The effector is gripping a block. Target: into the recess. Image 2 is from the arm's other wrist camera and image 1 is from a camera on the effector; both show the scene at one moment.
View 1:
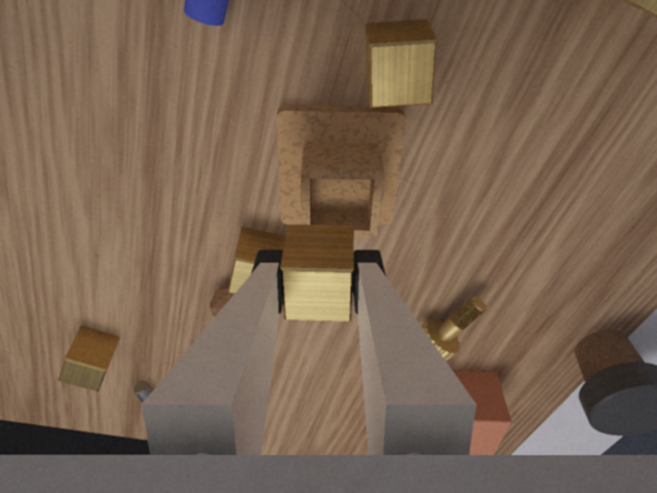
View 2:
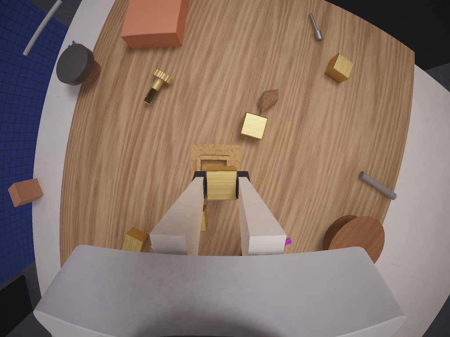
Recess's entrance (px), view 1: (341, 205)
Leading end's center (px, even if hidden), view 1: (321, 249)
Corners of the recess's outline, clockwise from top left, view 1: (310, 178), (374, 179), (370, 230), (310, 229)
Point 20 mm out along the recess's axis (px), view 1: (342, 236)
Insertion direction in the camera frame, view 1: [0.00, -0.64, 0.77]
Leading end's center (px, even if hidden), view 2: (220, 179)
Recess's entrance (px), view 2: (213, 172)
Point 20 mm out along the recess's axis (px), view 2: (212, 175)
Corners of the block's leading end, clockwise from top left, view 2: (208, 166), (233, 166), (233, 191), (208, 191)
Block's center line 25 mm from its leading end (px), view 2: (221, 185)
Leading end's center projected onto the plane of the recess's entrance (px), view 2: (221, 174)
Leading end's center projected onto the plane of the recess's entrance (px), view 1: (322, 202)
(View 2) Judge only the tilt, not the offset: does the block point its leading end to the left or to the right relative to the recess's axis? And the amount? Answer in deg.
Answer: Left, 2.3°
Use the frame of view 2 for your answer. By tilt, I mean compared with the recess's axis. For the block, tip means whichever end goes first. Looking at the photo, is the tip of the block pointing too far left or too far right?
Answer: It's pointing too far left.
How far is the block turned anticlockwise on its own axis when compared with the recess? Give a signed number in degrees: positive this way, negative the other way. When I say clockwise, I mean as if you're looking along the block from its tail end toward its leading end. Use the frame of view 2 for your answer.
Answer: 1.3
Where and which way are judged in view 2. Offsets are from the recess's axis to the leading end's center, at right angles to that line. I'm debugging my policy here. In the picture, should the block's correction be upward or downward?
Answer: Upward
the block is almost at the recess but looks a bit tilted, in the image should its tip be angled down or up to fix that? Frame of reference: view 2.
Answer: its tip should be angled down.
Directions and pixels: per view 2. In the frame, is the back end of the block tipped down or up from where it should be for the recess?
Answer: down
